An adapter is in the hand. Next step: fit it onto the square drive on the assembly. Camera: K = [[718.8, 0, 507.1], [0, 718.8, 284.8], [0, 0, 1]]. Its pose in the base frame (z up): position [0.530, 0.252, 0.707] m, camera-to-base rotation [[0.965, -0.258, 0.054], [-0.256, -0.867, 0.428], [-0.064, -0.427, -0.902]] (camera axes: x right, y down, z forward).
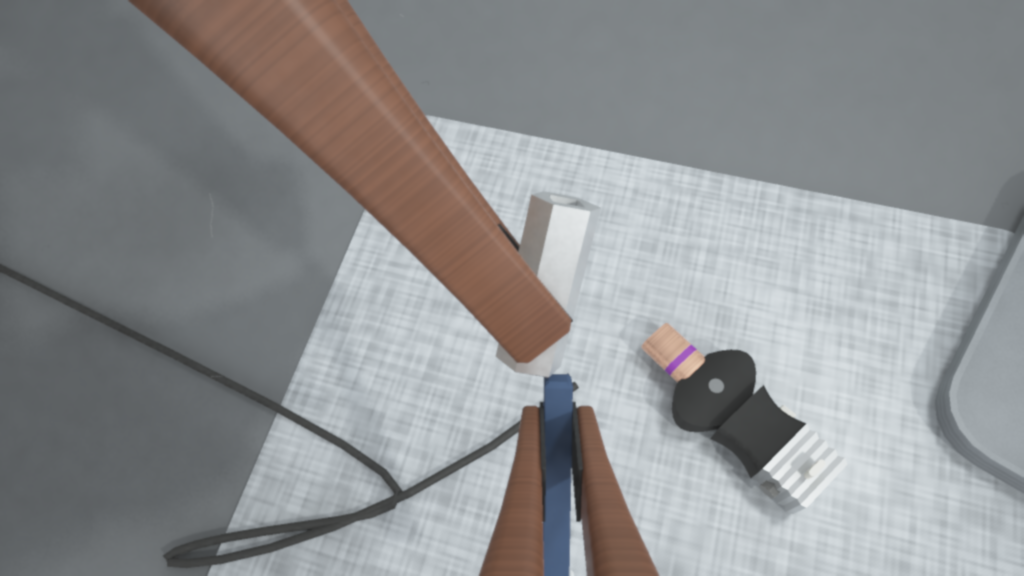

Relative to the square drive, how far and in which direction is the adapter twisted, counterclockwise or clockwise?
It's twisted 7° counterclockwise.

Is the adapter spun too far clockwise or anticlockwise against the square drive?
anticlockwise

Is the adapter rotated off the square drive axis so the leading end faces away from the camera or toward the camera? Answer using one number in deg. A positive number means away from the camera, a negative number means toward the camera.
0

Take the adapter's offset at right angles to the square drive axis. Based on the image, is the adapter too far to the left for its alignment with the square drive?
Yes

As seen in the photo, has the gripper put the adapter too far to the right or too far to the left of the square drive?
It has put it too far to the left.

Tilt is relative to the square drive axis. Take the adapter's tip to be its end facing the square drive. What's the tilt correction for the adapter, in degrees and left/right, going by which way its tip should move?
12° right

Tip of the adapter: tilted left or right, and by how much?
Left by 12°

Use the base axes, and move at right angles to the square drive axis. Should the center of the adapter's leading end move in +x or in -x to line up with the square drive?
+x

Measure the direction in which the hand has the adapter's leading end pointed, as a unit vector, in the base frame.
[-0.42, -0.62, -0.66]

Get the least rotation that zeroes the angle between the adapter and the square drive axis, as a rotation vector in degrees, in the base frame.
[-2, -8, 9]

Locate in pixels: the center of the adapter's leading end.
[528, 362]

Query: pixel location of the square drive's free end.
[558, 377]

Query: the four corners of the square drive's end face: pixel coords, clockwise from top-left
[545, 372], [569, 372], [570, 382], [546, 382]

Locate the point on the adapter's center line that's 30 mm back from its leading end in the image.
[558, 233]

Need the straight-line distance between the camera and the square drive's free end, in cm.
16.2 cm

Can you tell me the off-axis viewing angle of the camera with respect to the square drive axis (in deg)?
65°

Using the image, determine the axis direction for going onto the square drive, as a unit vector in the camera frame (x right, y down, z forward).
[0.01, 0.95, 0.30]

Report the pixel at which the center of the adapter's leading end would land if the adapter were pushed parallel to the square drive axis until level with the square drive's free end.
[528, 377]
